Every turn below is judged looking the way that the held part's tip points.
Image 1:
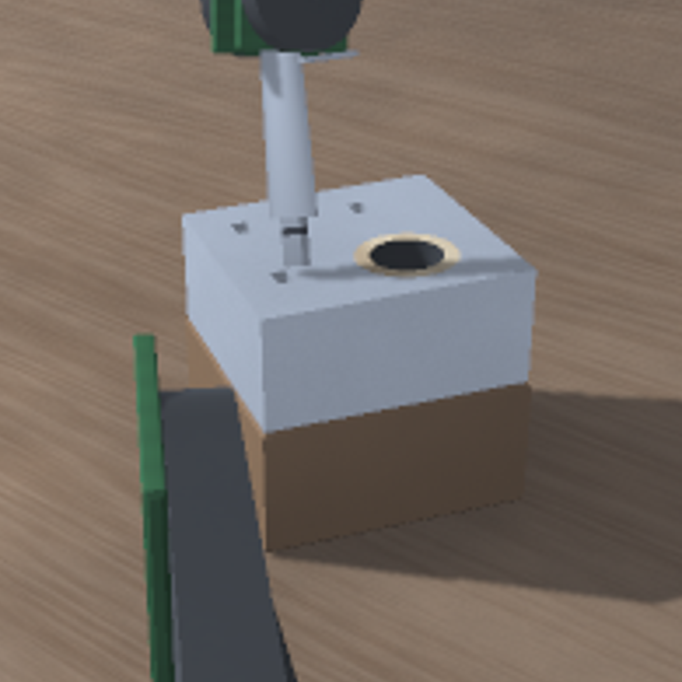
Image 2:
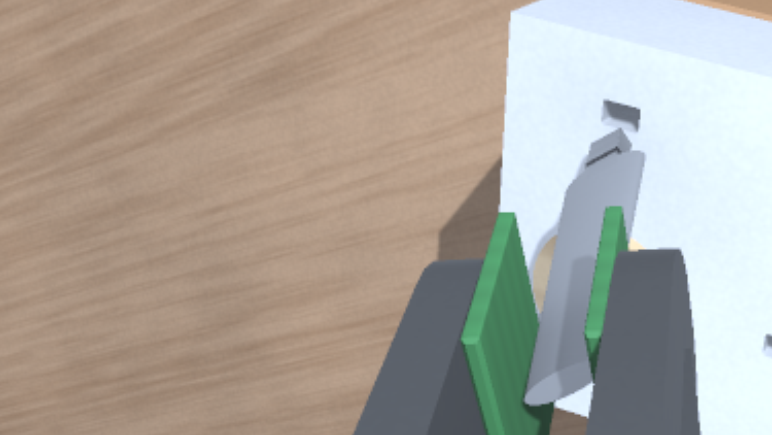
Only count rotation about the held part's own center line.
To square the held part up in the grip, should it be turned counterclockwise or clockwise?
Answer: clockwise

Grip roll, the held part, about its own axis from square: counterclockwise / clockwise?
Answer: counterclockwise
